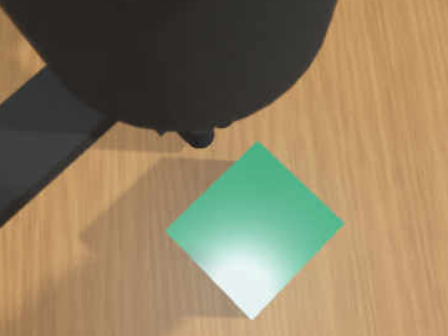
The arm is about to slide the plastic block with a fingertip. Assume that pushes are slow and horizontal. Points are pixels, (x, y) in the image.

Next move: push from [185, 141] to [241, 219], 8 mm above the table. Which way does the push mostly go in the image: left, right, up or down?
down

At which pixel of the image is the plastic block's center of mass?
[253, 232]

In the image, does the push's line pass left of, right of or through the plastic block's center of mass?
Through it

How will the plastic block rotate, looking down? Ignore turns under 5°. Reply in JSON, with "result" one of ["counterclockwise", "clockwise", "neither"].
{"result": "neither"}
